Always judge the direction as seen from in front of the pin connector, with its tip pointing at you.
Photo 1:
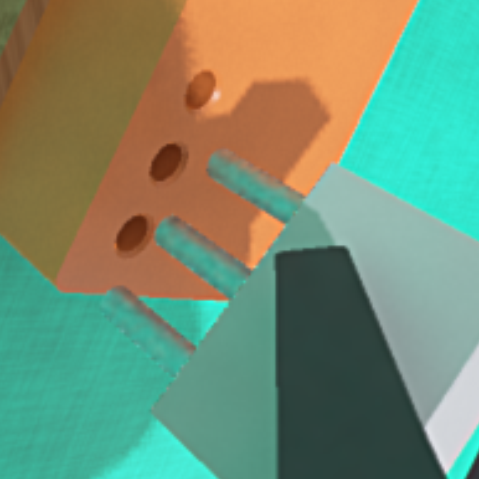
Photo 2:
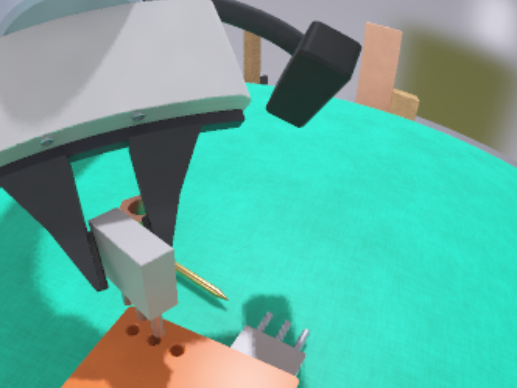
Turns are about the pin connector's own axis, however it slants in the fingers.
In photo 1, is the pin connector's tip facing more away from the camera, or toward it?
away

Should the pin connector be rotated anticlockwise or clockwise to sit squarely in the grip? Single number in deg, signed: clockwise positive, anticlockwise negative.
-22
